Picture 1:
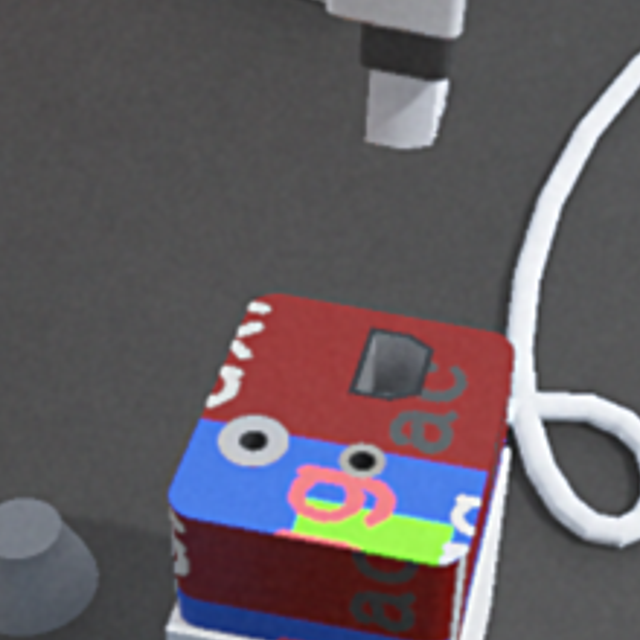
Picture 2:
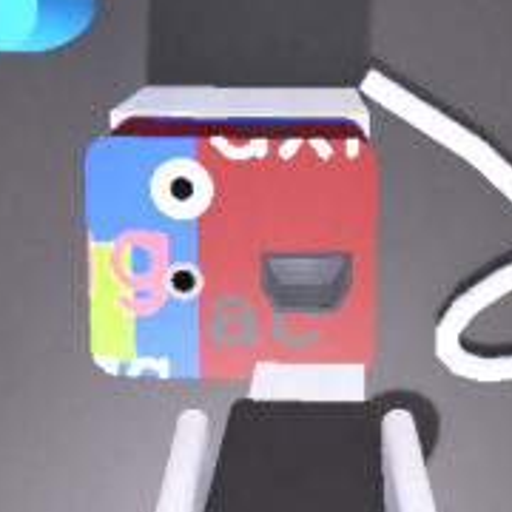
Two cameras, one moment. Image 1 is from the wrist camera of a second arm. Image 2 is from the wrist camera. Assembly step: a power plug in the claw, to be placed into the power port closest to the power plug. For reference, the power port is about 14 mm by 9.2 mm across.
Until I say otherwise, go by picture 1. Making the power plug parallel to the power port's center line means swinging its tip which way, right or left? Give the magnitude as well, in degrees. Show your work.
Tip at [407, 119]
10 mm back along its center line: [412, 61]
If it were straight, that would be at [410, 59]
The difference has a component of 2.4 px right
At about 7.3 px/mm, that's 2.4 / 7.3 = 0.3 mm
Its tail end leans asin(0.3 / 10) = 2° that way, so its tip points left
So: 2° right
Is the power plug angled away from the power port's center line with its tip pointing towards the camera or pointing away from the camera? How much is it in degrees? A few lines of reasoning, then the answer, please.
If it were straight, the power plug would be seen about 55° from end-on
It's seen about 51° from end-on
Its tail end leans 55 - 51 = 4° towards the camera, so its tip points away from the camera
So: 4° away
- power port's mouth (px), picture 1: [393, 365]
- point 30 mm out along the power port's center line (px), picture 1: [401, 220]
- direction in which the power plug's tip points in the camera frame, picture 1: [-0.12, 0.67, 0.73]
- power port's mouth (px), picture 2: [306, 282]
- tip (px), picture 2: [309, 393]
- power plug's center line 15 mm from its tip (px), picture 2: [304, 449]
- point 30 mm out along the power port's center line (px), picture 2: [308, 343]
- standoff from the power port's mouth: 48.3 mm
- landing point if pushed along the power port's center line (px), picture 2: [306, 282]
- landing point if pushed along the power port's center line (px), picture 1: [393, 365]
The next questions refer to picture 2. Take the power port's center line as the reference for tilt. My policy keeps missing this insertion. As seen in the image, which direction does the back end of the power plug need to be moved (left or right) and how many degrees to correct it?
Right, 3 degrees
